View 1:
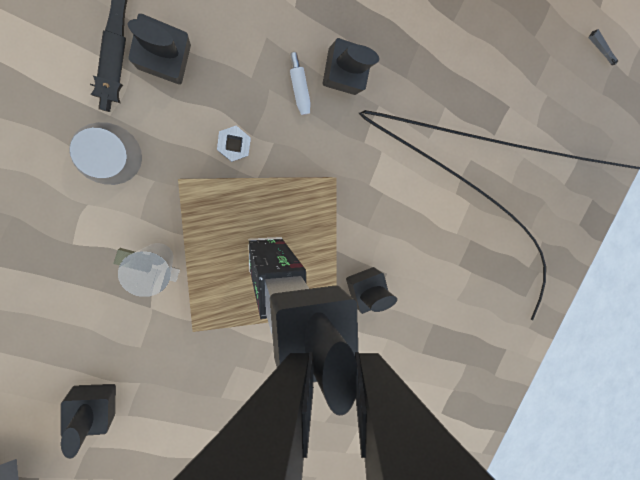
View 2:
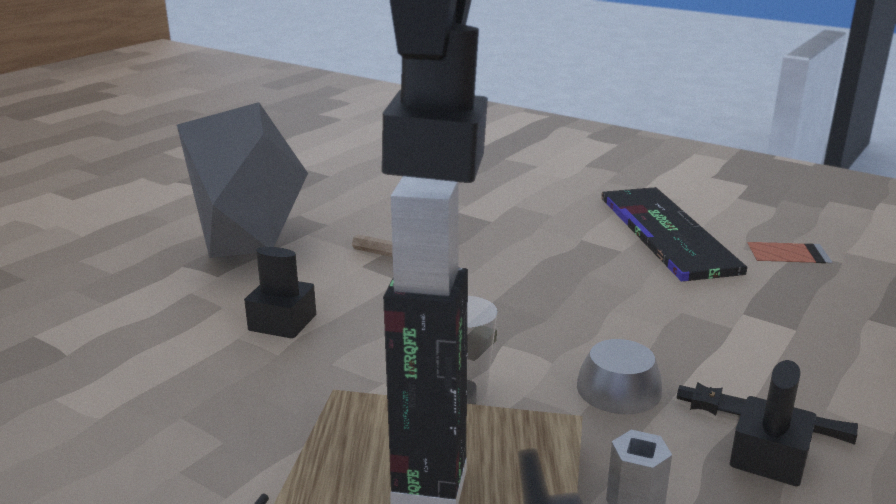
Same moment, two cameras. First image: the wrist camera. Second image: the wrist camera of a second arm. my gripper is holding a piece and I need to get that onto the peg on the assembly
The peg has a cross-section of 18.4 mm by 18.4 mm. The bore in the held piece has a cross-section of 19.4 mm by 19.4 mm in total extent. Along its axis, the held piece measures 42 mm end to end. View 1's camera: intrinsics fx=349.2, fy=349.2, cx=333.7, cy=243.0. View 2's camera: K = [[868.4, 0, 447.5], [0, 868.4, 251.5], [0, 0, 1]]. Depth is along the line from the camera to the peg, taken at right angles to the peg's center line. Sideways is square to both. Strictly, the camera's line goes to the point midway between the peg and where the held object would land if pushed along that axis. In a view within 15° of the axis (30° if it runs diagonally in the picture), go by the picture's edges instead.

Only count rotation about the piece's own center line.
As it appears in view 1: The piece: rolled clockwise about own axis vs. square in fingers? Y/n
No

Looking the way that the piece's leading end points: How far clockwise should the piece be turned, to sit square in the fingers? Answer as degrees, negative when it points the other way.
3

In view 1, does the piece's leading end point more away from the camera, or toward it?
Away
